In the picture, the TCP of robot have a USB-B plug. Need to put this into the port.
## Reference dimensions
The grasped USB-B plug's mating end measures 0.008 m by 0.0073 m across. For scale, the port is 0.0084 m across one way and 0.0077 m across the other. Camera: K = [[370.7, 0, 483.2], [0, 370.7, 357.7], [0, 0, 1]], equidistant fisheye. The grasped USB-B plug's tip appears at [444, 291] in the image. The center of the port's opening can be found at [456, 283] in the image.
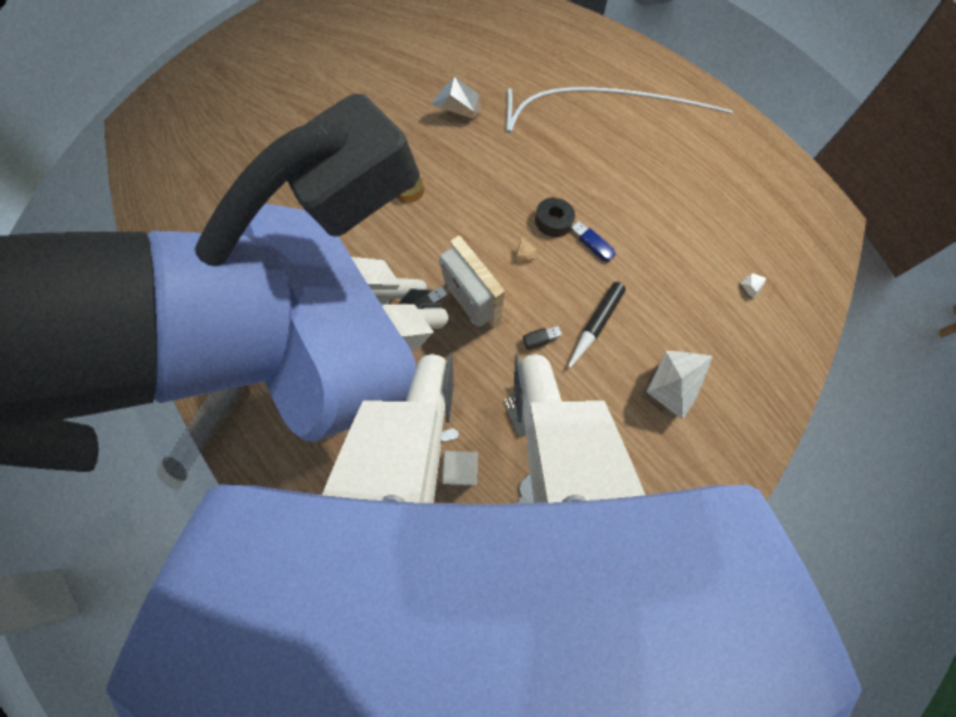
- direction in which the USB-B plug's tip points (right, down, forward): [0.82, -0.56, 0.13]
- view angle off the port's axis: 79°
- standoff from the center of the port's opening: 10 mm
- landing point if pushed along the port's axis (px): [455, 284]

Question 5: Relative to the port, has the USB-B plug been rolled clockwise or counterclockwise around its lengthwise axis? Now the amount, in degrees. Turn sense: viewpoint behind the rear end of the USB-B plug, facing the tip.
Hard to tell from this view: probably between 32° clockwise and 32° counterclockwise. A closer look or another angle would help.

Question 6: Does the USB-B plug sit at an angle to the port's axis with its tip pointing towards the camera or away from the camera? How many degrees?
Hard to tell from this view: somewhere between 8° towards and 25° away. I'd look again from closer, or from another side.

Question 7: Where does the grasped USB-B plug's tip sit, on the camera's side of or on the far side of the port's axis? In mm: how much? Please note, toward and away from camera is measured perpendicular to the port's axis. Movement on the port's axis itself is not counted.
Can't tell exactly from this view: probably between 11 mm to the camera's side and 13 mm to the far side. I'd look again from closer, or from another side.
